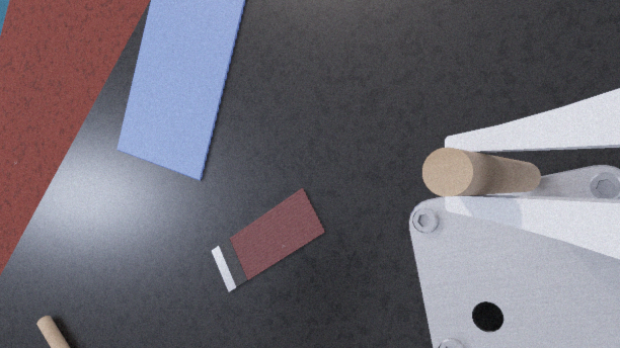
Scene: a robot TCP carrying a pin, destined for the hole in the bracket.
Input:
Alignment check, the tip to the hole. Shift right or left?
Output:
left

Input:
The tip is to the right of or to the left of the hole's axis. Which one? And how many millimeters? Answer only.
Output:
10.8 mm right

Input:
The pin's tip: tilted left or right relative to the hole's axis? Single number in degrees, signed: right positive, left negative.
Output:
-2.0

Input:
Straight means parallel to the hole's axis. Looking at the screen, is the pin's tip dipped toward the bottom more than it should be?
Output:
No

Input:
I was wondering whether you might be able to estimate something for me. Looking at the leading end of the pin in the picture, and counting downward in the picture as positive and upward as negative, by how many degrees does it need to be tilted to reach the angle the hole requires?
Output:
+3.0°

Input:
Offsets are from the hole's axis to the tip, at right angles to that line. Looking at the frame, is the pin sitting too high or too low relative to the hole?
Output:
Too high

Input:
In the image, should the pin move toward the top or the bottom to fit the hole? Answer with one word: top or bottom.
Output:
bottom
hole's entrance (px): (487, 316)
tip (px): (523, 177)
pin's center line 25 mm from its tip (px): (502, 175)
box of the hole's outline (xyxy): [471, 301, 503, 332]
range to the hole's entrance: 16.1 cm
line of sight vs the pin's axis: 8.9°
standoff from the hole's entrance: 7.5 mm
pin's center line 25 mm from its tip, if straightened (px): (497, 169)
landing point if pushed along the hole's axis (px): (530, 178)
